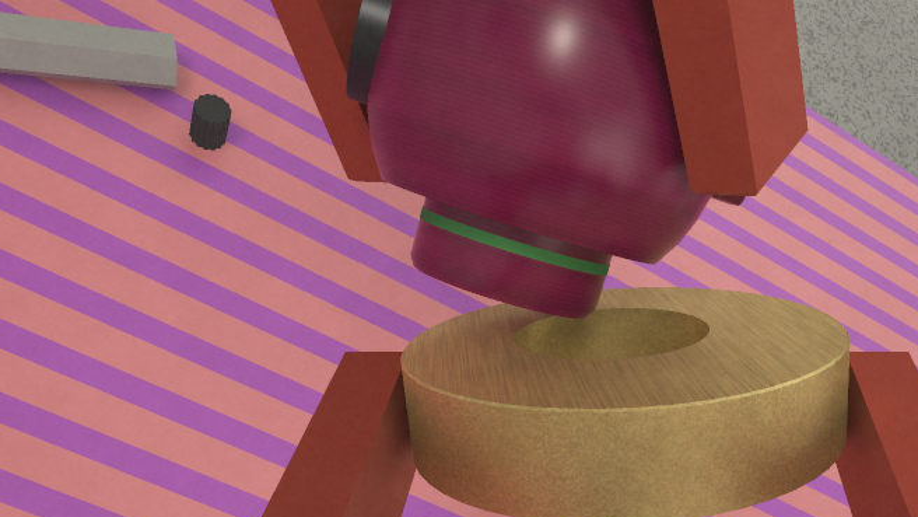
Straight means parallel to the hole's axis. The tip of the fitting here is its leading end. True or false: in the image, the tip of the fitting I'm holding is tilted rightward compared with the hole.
False
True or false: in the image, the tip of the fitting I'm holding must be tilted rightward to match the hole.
True
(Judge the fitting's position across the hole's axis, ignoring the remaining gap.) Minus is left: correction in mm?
17.4 mm
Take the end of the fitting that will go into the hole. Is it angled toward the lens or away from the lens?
Toward the lens
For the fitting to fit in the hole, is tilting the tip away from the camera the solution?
Yes
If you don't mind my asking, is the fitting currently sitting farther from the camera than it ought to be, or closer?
farther
